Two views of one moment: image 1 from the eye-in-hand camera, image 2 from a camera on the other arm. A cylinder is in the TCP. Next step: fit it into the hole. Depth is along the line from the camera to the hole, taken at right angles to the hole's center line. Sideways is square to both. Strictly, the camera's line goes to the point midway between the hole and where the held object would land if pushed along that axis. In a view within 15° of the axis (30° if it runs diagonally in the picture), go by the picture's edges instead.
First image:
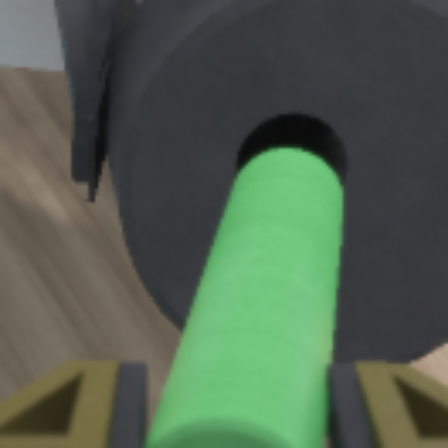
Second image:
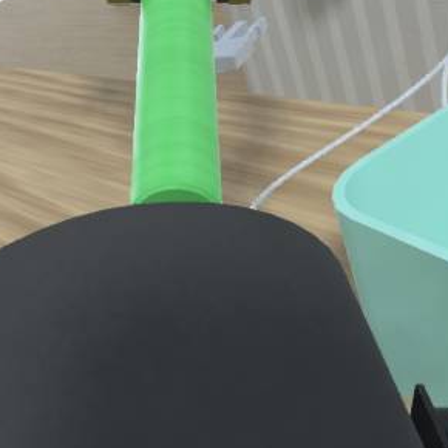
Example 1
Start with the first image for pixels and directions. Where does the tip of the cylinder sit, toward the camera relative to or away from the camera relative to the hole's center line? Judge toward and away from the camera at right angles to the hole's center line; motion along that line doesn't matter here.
toward
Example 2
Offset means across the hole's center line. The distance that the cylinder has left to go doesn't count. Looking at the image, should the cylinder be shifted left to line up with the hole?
No
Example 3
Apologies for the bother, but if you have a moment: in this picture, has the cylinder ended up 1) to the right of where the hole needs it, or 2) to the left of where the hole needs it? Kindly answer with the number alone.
2
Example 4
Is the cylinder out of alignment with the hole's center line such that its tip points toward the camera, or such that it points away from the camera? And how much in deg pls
7° away
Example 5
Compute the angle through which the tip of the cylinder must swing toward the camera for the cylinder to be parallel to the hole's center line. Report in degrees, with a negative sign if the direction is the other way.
7
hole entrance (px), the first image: (291, 168)
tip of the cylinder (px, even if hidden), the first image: (287, 201)
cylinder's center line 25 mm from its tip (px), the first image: (273, 265)
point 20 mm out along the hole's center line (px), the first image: (319, 211)
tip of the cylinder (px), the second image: (176, 219)
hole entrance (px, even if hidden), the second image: (178, 326)
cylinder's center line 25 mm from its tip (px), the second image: (176, 105)
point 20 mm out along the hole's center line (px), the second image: (148, 211)
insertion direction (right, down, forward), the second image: [0.20, 0.74, -0.64]
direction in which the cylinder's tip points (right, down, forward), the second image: [-0.01, 0.75, -0.66]
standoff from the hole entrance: 17.5 mm
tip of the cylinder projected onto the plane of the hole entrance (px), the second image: (205, 320)
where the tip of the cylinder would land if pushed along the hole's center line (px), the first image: (265, 164)
